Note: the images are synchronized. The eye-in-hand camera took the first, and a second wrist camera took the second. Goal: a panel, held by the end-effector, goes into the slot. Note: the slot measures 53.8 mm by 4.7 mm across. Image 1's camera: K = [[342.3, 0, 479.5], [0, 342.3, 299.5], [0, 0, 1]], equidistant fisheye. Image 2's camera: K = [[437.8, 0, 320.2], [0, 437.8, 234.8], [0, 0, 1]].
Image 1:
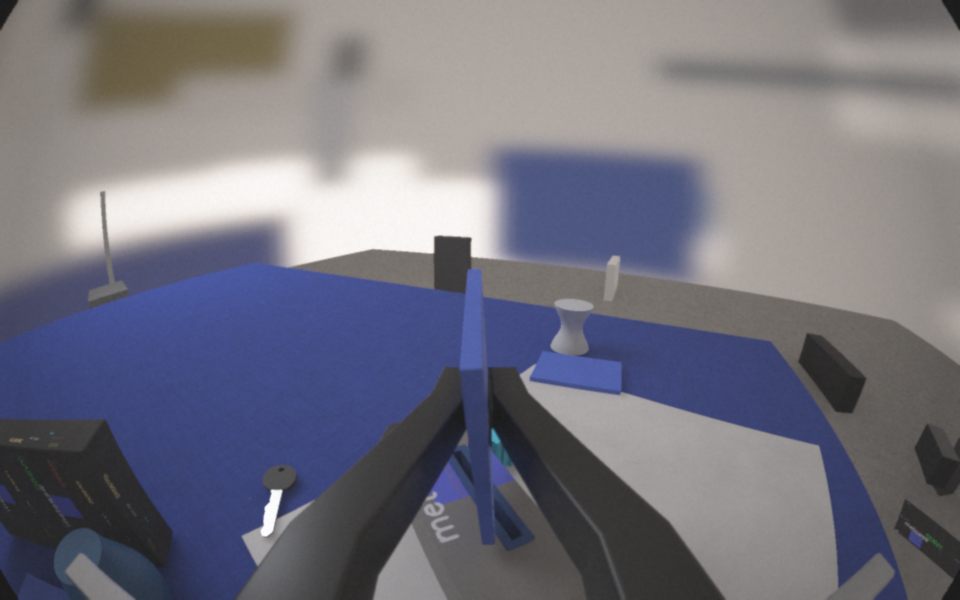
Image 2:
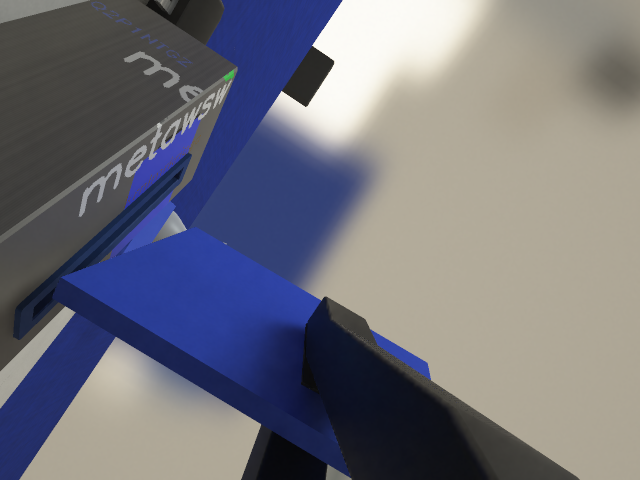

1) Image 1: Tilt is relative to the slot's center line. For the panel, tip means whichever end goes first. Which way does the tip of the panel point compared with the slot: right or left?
Right
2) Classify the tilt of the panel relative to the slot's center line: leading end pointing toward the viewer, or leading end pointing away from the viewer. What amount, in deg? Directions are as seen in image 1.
Away, 9°
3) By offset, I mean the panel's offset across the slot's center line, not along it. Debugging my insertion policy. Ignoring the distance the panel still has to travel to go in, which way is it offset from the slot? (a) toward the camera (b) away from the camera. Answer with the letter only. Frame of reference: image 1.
a
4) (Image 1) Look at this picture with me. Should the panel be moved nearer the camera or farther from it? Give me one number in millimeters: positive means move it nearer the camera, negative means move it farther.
-2.6 mm
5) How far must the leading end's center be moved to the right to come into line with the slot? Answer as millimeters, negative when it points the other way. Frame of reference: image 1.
-1.5
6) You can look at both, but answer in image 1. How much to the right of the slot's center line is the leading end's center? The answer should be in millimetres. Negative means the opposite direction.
1.5
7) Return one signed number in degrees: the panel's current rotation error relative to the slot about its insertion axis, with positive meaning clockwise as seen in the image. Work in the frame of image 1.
26
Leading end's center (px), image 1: [487, 483]
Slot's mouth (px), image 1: [483, 490]
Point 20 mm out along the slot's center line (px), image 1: [484, 455]
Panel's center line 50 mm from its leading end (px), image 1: [479, 387]
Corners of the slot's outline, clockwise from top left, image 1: [452, 452], [461, 450], [523, 535], [511, 540]
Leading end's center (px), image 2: [141, 252]
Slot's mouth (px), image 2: [122, 229]
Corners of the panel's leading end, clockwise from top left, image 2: [59, 276], [195, 226], [188, 239], [50, 297]
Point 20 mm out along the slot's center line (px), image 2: [198, 274]
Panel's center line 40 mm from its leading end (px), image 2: [292, 342]
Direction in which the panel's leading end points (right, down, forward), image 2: [-0.86, -0.50, 0.04]
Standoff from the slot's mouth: 6.8 mm
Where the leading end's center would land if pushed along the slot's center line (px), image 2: [114, 237]
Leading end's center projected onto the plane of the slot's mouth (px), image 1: [486, 495]
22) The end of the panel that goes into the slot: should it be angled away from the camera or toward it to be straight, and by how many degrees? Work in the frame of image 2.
Toward the camera, 9°
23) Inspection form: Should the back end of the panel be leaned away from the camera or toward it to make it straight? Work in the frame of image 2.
The back end should be leaned 9° away from the camera.
